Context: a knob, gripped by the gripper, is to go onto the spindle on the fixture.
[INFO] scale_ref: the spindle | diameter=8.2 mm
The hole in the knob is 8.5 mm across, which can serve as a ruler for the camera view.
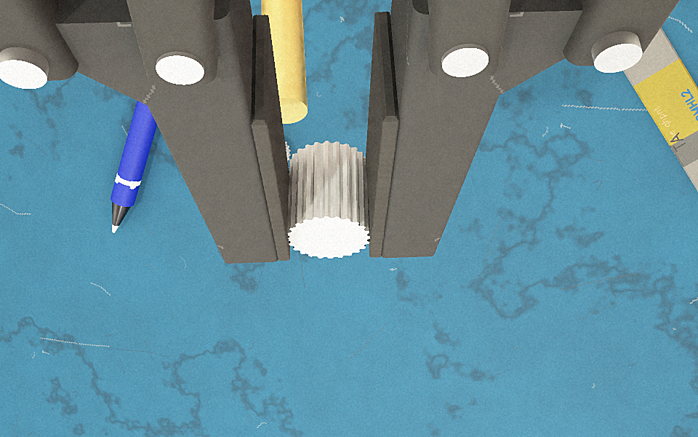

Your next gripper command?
Swing the knob's rear end 3.4° to the right and 4.7° away from the viewer, pivoting on its leading end. Move the knob 7 mm to the left and 1 mm away from the viewer. Then guide it straight on.
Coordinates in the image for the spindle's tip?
(285, 111)
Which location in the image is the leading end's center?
(328, 165)
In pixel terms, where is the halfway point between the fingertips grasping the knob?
(328, 215)
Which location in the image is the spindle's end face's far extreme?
(286, 123)
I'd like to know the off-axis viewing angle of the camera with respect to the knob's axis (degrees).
54.3°
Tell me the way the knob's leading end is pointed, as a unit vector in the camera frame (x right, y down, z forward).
[-0.01, -0.85, 0.53]
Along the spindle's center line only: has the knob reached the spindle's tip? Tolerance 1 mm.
No
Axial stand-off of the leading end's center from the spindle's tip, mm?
13 mm
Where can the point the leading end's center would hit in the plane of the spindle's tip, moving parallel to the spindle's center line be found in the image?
(324, 107)
